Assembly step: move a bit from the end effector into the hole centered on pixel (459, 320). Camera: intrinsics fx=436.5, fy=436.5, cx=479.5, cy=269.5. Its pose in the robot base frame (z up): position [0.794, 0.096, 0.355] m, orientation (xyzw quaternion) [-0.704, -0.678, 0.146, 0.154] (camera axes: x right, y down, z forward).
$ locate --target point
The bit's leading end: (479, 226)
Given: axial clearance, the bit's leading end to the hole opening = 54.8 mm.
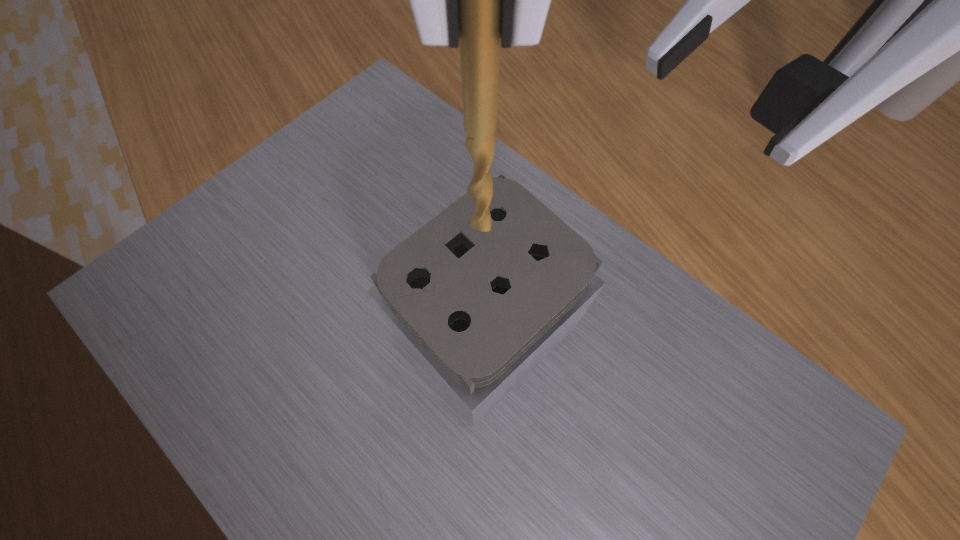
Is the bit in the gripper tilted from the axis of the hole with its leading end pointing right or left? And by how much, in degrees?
0°
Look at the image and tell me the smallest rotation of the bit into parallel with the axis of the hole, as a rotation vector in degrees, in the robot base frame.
[0, 0, 0]
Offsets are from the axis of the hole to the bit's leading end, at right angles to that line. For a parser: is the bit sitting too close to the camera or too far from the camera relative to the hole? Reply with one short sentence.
It is too far from the camera.
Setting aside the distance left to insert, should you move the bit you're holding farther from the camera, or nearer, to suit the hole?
Nearer
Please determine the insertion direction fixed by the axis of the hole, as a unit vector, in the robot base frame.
[0.00, 0.00, -1.00]
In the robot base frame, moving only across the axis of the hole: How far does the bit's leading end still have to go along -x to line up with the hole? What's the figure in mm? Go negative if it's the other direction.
-26.2
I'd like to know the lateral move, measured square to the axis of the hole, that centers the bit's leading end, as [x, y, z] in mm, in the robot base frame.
[26.2, -12.1, 0.0]
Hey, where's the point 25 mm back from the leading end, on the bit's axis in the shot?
(479, 194)
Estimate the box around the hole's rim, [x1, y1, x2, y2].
[447, 309, 470, 331]
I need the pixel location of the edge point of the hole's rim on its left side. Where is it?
(447, 321)
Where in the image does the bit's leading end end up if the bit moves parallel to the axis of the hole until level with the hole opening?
(479, 275)
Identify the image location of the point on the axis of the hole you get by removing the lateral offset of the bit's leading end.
(454, 280)
